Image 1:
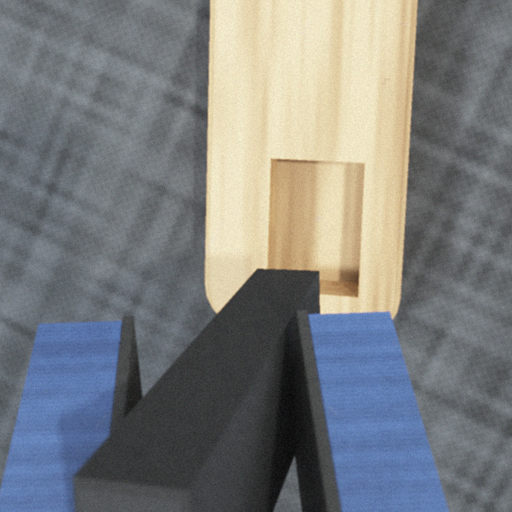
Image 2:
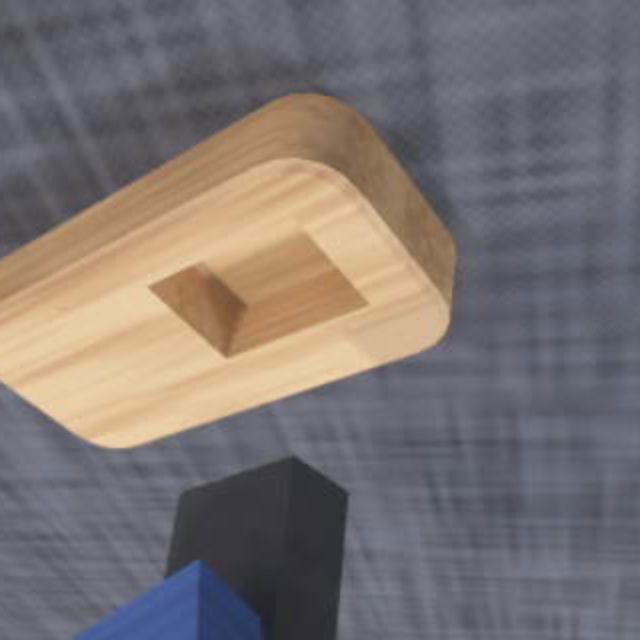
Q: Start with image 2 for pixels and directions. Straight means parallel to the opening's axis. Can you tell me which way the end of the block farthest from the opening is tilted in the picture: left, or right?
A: Right
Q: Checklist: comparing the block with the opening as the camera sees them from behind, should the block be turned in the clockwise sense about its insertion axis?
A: Yes
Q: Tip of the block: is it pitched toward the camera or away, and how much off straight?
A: Toward, 3°
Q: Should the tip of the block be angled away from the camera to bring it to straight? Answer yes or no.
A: yes
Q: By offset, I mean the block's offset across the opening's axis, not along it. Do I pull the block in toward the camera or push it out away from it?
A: Push it out away from the camera, 5 mm.
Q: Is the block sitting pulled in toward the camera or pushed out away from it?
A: Pulled in toward the camera, 5 mm.
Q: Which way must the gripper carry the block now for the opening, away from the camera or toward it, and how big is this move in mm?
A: Away from the camera, 5 mm.
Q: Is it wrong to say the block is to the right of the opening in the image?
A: No
